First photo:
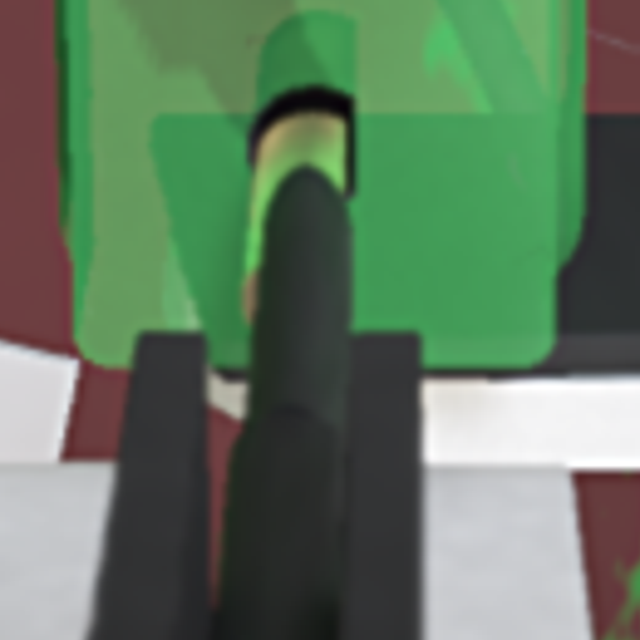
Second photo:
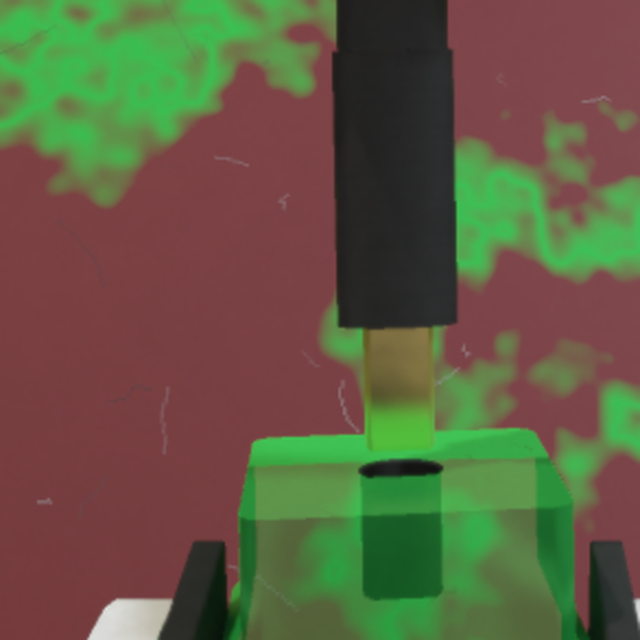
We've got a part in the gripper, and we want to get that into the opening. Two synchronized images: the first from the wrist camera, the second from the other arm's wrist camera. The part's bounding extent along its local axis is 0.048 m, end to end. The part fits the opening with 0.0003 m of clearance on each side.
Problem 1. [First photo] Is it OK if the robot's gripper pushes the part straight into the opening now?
Yes. It's lined up and straight, so guide it straight in.
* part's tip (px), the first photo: (312, 163)
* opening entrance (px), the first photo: (313, 147)
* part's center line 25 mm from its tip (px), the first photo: (288, 546)
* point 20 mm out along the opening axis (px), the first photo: (295, 432)
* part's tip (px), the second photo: (400, 445)
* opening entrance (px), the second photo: (400, 469)
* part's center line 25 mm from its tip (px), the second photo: (392, 17)
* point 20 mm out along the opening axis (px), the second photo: (394, 127)
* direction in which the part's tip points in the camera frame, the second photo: [0.02, 1.00, 0.03]
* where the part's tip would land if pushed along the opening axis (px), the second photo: (400, 469)
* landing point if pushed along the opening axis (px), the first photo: (313, 147)
